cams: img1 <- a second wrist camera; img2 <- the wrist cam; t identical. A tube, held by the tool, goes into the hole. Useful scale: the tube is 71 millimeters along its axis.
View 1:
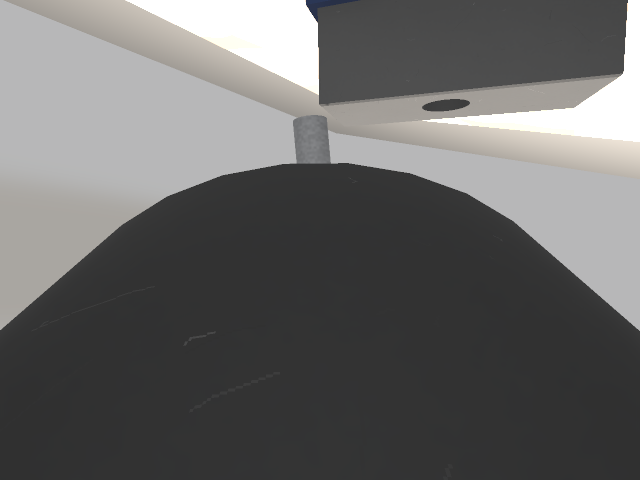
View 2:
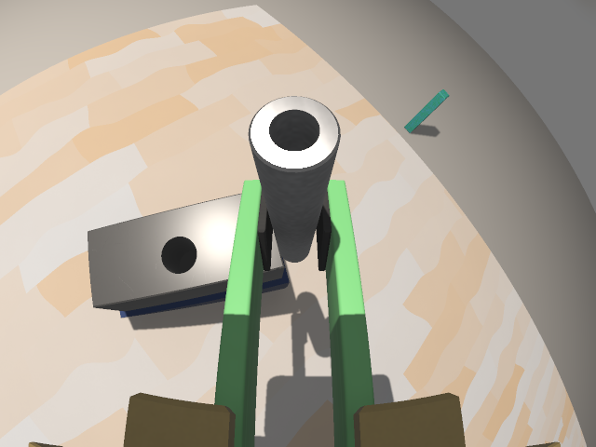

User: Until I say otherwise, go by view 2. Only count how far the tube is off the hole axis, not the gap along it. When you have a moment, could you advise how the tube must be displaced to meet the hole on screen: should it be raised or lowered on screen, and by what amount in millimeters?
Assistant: Lowered, 3.6 mm

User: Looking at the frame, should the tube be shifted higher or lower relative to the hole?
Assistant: Lower

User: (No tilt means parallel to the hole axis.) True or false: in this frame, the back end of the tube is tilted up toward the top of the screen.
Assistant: False

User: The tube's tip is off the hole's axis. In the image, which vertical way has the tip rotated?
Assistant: Up

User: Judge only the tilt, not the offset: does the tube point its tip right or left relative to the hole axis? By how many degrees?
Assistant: Right, 4°

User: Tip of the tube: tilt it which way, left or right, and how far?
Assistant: 4° to the left
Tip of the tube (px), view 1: (309, 120)
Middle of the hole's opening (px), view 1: (445, 105)
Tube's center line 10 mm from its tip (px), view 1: (312, 152)
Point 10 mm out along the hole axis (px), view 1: (445, 139)
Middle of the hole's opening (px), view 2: (178, 254)
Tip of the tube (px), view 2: (294, 247)
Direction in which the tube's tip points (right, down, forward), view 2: [0.00, 0.29, 0.96]
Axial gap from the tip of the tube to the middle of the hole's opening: 2.6 mm
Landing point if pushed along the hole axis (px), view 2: (293, 248)
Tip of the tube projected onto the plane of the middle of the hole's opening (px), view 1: (309, 112)

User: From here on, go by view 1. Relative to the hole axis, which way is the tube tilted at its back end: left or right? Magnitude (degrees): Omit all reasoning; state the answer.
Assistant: Right, 5°
